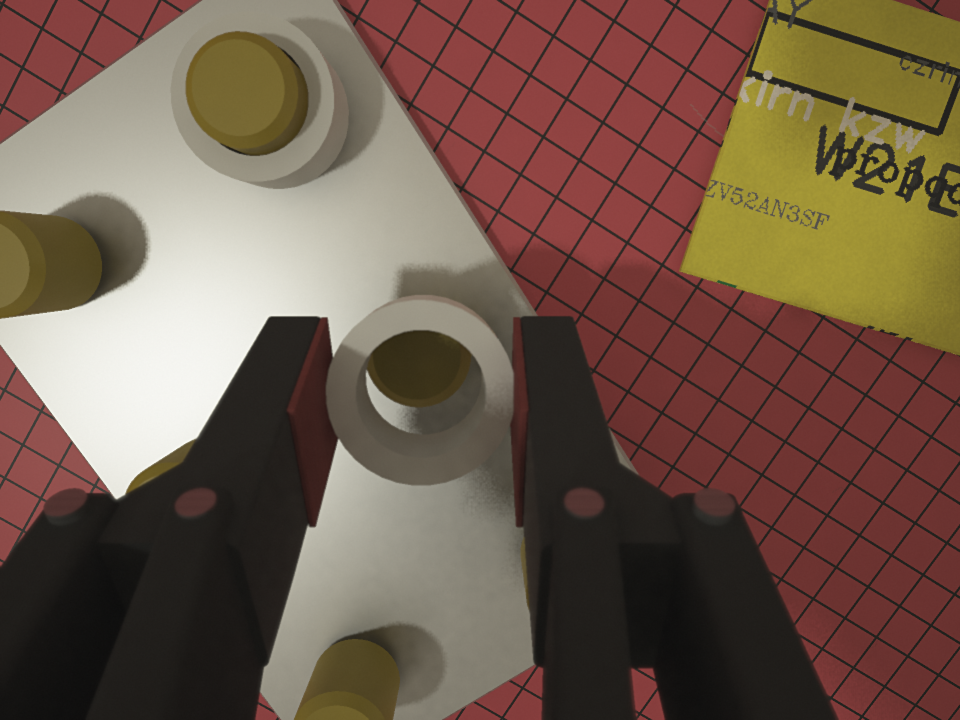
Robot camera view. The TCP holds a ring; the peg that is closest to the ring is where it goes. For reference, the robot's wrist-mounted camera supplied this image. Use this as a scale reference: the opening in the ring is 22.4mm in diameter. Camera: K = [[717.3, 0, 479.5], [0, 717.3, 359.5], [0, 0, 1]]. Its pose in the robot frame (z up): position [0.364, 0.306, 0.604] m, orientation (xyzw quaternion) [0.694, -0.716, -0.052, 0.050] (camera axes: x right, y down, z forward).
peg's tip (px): (416, 356)
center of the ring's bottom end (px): (424, 378)
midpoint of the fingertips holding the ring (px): (423, 372)
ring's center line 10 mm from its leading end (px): (422, 387)
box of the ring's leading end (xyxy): [340, 294, 506, 459]
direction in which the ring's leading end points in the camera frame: [-0.05, -0.14, 0.99]

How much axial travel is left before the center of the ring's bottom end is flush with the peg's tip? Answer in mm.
Can't tell exactly from nearly end-on: probably 0 to 8 mm. A side view would help.
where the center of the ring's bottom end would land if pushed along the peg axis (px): (425, 376)

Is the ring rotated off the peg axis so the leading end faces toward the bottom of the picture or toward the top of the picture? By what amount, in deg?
0.0 degrees

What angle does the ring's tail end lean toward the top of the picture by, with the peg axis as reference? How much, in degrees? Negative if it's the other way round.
0.0

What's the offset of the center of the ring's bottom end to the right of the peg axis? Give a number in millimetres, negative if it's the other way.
1.6

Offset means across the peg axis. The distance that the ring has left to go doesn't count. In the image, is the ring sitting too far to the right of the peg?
Yes

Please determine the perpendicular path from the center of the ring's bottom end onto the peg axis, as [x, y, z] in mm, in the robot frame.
[4.0, 1.4, 0.0]

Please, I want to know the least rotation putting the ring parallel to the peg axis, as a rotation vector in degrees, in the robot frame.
[-3, 0, 0]

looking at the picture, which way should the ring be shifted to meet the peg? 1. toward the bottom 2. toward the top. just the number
2

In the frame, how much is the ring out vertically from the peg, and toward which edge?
3.9 mm, toward the bottom edge

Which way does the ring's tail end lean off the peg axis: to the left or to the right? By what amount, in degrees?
right, 2.8 degrees

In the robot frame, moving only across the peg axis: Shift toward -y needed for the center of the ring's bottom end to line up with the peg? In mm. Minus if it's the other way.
-1.4

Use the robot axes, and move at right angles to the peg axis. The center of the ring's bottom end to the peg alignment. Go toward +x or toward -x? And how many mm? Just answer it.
+x, 4.0 mm

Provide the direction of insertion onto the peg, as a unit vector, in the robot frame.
[0.00, 0.00, -1.00]
